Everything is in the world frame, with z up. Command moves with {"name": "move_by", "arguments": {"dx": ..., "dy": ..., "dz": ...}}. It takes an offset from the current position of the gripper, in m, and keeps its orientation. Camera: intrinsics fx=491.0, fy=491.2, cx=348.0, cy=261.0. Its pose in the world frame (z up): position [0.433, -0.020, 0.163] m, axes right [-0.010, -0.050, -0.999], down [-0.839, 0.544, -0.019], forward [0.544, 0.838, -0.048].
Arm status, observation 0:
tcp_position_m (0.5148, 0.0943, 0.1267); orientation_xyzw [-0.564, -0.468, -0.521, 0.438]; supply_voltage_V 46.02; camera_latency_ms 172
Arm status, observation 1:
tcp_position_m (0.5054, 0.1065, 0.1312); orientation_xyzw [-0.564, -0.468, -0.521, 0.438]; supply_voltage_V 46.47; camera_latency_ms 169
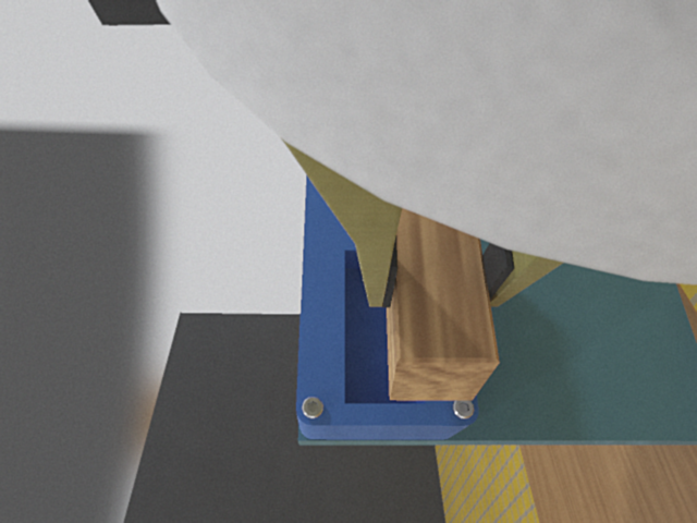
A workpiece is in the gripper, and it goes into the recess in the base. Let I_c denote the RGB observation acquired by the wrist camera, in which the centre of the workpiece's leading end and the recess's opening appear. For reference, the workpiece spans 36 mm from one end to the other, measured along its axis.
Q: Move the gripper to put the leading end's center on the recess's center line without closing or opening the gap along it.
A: {"name": "move_by", "arguments": {"dx": 0.0033, "dy": -0.0003, "dz": 0.0126}}
